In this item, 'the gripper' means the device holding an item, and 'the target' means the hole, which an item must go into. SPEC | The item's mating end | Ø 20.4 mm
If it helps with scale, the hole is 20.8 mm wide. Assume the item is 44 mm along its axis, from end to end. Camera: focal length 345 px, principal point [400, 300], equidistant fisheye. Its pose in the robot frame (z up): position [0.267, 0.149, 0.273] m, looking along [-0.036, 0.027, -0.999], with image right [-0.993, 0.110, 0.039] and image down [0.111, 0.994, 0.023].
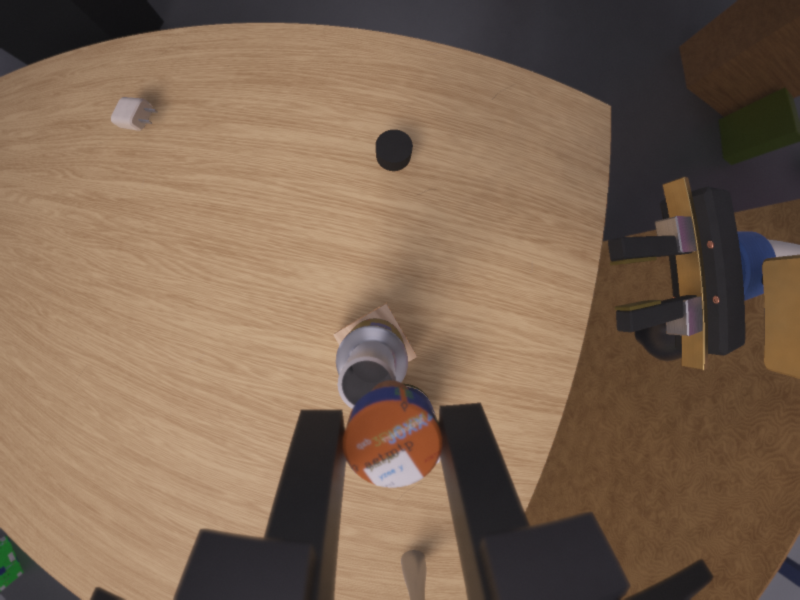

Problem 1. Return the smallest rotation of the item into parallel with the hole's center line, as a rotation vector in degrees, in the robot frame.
[0, 0, 0]

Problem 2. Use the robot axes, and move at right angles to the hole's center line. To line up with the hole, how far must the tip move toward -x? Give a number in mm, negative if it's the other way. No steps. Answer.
-9

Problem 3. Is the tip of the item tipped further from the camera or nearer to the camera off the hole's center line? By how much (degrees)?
nearer, 0.2°

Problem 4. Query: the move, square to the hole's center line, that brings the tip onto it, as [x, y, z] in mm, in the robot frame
[8.8, -7.1, 0.0]

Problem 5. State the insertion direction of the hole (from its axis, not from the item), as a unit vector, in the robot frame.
[0.00, 0.00, -1.00]

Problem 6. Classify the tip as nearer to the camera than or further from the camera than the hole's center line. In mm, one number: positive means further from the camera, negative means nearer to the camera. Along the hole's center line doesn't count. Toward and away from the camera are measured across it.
5

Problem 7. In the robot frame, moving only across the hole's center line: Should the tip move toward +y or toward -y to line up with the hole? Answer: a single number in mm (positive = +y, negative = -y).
-7

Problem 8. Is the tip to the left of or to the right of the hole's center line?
right

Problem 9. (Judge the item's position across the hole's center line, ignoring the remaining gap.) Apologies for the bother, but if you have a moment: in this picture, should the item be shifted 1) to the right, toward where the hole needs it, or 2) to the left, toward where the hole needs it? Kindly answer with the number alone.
2

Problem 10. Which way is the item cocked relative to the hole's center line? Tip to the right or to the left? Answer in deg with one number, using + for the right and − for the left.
0.0

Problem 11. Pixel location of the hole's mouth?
[367, 385]

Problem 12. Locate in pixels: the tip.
[390, 401]

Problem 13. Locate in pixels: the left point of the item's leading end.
[368, 399]

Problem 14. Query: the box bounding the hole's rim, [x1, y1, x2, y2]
[341, 360, 392, 409]

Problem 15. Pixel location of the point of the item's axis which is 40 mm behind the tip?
[392, 442]

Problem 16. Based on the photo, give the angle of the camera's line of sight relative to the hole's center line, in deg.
15.8°

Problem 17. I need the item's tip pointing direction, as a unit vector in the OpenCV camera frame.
[-0.04, -0.03, 1.00]

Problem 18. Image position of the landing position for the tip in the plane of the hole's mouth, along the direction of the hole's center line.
[390, 399]
